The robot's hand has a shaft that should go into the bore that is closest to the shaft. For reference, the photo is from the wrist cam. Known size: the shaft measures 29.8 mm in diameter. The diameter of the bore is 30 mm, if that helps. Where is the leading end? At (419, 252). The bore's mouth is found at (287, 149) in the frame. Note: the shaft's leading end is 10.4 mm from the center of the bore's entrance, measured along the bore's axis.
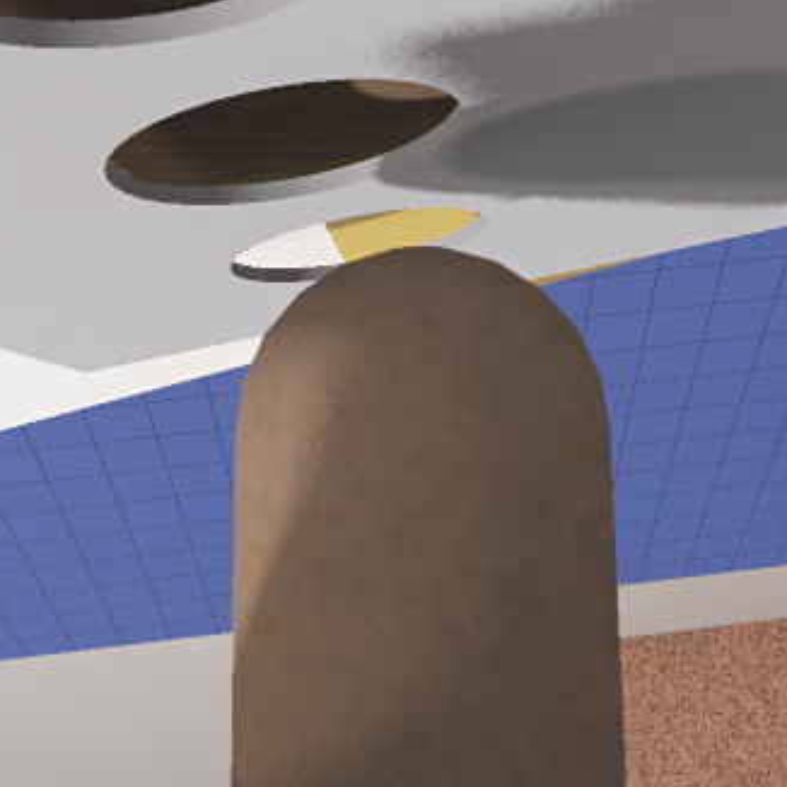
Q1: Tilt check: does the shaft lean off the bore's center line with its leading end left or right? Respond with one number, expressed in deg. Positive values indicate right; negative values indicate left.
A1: 10

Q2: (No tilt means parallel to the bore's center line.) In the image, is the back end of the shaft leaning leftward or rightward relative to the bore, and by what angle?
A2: Leftward, 10°

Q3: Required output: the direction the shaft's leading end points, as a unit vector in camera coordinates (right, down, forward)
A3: [-0.01, -0.98, 0.20]

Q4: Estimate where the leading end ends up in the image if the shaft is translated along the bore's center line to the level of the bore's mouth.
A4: (395, 134)

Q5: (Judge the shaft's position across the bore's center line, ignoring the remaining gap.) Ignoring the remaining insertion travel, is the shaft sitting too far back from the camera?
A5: Yes.

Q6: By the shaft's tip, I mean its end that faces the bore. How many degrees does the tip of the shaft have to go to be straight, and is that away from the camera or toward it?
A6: 2°, away from the camera

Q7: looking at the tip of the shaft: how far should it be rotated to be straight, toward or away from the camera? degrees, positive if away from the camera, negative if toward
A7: +2°

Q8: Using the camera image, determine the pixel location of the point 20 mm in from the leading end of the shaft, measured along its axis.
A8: (423, 499)

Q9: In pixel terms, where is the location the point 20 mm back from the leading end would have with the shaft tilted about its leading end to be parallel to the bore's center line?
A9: (468, 495)

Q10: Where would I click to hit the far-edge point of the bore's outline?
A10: (303, 195)

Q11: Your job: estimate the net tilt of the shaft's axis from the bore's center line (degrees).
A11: 10
